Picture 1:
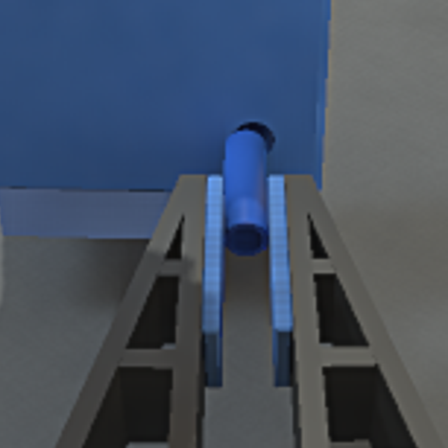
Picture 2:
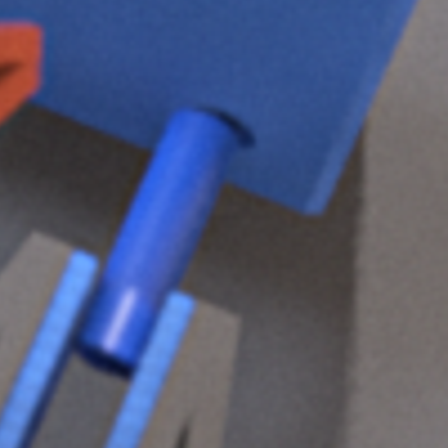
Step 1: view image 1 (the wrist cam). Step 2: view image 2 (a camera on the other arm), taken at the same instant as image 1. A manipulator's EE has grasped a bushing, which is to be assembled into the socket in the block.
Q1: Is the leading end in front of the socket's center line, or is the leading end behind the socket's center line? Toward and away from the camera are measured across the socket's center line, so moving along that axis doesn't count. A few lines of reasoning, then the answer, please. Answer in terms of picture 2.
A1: Picture 2: leading end at (204, 130), socket at (219, 128)
Picture 1: leading end at (245, 146), socket at (253, 140)
Let g be the gap along the axis, d the offset away from picture 2's camera, and s the offset to the right in picture 2
s ≈ -1.2 mm
In picture 2 it looks 0.7 mm out along the axis: 0.9 g + 0.44 d = 0.7
In picture 1 it looks 1.1 mm out along the axis: 0.55 g + 0.83 d + 0.07 s = 1.1
Solving: g = 0.1 mm, d = 1.3 mm
Answer: behind

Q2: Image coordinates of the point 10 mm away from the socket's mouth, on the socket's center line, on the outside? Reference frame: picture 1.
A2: (253, 174)

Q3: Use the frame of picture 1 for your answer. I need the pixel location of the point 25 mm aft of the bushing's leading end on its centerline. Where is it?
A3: (246, 239)

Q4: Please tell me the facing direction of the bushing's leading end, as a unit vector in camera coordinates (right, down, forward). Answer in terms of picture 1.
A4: [-0.03, -0.42, 0.91]

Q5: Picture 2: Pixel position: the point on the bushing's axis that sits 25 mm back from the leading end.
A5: (106, 361)

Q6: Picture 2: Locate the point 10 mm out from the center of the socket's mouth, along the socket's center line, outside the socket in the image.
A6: (182, 217)

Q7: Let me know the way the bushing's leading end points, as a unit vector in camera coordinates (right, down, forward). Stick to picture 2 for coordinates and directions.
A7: [0.40, -0.78, 0.48]

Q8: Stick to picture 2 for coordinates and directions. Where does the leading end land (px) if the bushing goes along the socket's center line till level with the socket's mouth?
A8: (205, 129)

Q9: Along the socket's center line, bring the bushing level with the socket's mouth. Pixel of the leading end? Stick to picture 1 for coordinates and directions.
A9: (245, 146)

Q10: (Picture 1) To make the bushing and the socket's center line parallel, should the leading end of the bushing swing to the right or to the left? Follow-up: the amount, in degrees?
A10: 0°
